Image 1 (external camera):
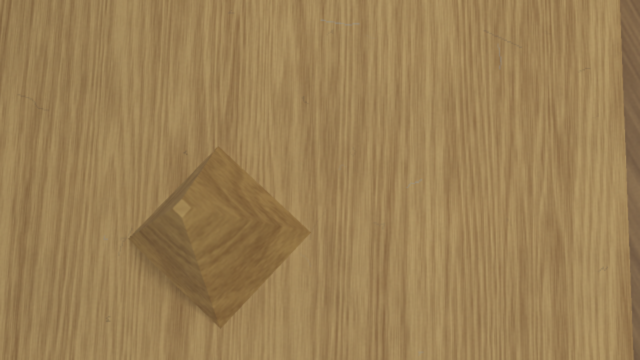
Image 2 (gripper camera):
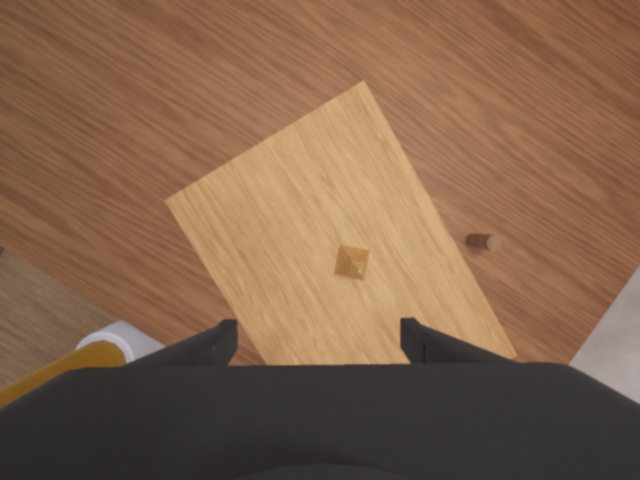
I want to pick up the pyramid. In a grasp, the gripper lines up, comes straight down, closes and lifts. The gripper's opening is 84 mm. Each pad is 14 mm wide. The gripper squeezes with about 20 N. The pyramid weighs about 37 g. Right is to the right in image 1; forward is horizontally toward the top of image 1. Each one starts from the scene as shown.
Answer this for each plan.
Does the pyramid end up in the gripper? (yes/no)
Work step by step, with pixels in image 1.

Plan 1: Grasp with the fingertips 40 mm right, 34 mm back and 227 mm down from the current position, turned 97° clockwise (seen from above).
Open fingertips: [105, 347] and [279, 136]
Their height above the table: 43 mm
Way in: clear.
The fingers overlap it by 33 mm from their tips.
Width at the pads: 22 mm
Once gripped, the pads press on it about 15° from head-on.
Weight: about 37 g
Center of mass: [211, 229], 2 mm horizontally from the middle of where it's gripped
The pads can hold that.
Answer: yes

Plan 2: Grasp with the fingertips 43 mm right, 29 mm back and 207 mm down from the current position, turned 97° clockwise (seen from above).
Open fingertips: [96, 330] and [285, 103]
Their height above the table: 62 mm
Way in: clear.
The fingers overlap it by 13 mm from their tips.
Width at the pads: 11 mm
Once gripped, the pads press on it about 15° from head-on.
Weight: about 37 g
Center of mass: [211, 229], 0 mm horizontally from the middle of where it's gripped
The pads can hold that.
Answer: yes

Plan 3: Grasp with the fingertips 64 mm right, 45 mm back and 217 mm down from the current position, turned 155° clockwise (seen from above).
Open fingertips: [127, 258] and [409, 288]
Their height above the table: 53 mm
Way in: clear.
The fingers overlap it by 10 mm from their tips.
They only catch its edge, so the first finger pushes it aside.
Answer: no

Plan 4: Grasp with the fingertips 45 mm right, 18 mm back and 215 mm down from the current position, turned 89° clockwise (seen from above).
Open fingertips: [129, 306] and [278, 67]
Their height above the table: 55 mm
Way in: clear.
The fingers overlap it by 21 mm from their tips.
Width at the pads: 16 mm
Once gripped, the pads press on it about 20° from head-on.
Weight: about 37 g
Center of mass: [211, 229], 2 mm horizontally from the middle of where it's gripped
The pads can hold that.
Answer: yes

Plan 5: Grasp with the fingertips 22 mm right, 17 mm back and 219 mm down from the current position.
Open fingertips: [19, 110] and [248, 253]
Their height above the table: 51 mm
Way in: clear.
The fingers overlap it by 24 mm from their tips.
Width at the pads: 17 mm
Once gripped, the pads press on it about 15° from head-on.
Weight: about 37 g
Center of mass: [211, 229], 1 mm horizontally from the middle of where it's gripped
The pads can hold that.
Answer: yes

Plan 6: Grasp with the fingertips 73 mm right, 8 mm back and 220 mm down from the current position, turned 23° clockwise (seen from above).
Open fingertips: [223, 48] and [381, 266]
Their height above the table: 49 mm
Way in: clear.
Between the pads: nothing. They close 19 mm to the side of it.
Answer: no
